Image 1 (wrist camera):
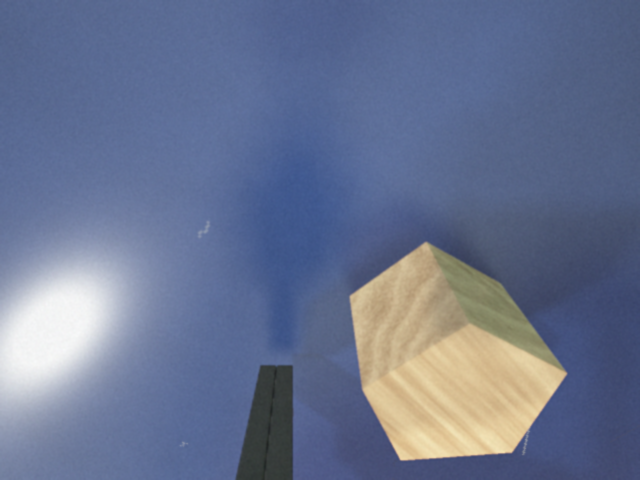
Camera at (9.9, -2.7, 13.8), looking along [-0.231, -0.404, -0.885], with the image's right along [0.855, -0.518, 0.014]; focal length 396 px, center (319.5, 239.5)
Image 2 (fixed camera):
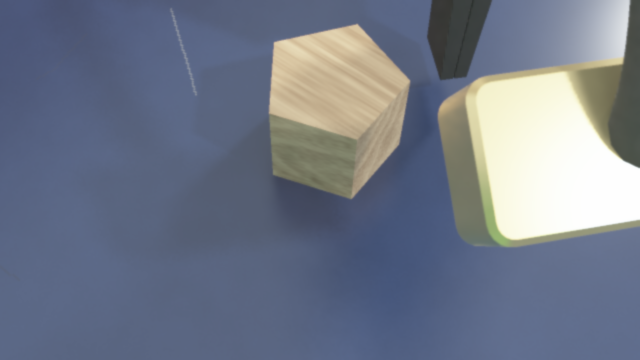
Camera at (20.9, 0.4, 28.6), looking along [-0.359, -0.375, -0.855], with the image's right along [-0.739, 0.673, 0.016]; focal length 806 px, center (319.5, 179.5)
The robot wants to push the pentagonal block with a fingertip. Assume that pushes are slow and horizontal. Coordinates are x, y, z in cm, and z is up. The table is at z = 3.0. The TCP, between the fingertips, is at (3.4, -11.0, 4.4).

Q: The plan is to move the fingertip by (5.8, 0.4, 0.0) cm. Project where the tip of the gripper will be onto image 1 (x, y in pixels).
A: (434, 306)

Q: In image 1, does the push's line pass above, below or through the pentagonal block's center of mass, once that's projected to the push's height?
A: Above it

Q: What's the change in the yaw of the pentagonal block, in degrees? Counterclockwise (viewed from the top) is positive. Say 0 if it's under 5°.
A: -36

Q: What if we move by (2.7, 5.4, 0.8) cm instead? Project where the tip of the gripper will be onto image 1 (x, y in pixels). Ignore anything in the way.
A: (243, 240)

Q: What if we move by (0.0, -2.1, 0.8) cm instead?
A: (310, 446)

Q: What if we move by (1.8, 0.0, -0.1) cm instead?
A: (323, 367)

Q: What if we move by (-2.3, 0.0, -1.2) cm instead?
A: (228, 386)

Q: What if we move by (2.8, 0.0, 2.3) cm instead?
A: (359, 419)
